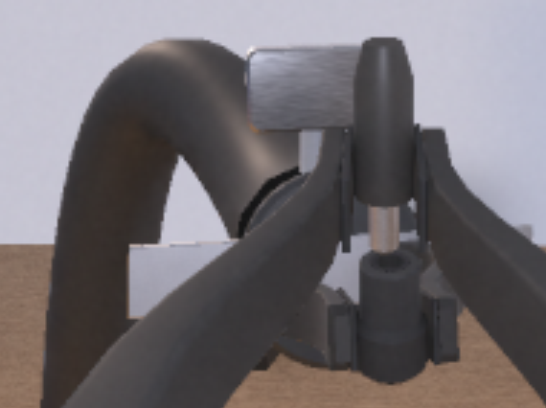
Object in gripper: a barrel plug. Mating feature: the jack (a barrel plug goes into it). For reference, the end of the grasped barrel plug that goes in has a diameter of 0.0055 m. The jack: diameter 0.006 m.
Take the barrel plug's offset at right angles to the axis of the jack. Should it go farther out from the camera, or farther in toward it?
Farther out from the camera, 15.1 mm.
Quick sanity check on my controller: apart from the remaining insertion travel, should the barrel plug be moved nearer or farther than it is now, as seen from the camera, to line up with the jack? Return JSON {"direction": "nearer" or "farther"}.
{"direction": "farther"}
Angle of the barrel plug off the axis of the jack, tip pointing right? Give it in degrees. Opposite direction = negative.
0.0
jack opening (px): (389, 261)
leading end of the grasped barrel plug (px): (384, 248)
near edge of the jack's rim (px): (389, 269)
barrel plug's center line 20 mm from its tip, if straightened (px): (383, 148)
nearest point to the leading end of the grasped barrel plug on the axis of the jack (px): (389, 212)
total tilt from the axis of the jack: 0.0°
